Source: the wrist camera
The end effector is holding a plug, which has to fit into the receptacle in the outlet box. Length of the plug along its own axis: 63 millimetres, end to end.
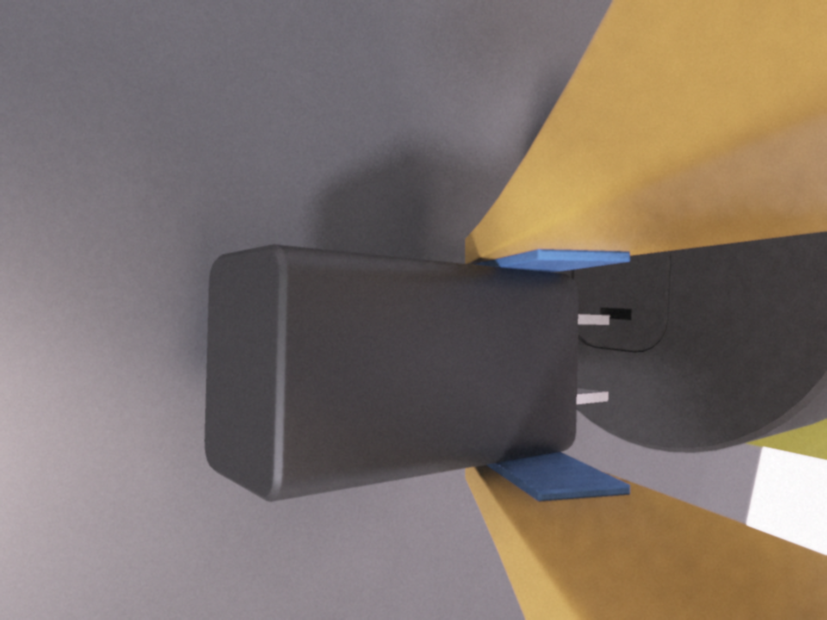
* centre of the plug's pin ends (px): [594, 357]
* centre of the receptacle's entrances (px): [616, 280]
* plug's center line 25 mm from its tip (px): [489, 360]
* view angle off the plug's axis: 36.0°
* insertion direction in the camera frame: [0.79, 0.00, 0.61]
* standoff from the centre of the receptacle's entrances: 13.7 mm
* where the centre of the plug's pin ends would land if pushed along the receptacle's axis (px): [639, 353]
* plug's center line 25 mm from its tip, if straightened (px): [489, 364]

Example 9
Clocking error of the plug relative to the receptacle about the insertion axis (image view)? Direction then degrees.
CCW 3.0 deg

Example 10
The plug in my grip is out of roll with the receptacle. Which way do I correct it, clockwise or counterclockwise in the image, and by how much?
Clockwise, by 3.0°.

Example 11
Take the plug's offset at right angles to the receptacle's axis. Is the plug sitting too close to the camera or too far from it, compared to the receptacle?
Too close

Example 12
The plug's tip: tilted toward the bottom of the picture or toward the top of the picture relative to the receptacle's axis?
down

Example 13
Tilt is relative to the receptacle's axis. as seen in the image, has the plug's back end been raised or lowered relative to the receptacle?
it's been raised.

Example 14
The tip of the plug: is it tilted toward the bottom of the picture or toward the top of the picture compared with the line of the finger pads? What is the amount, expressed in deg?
1.6° down

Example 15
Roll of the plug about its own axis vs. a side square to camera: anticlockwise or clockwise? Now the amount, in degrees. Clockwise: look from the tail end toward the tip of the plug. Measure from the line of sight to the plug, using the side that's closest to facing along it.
4.7° clockwise
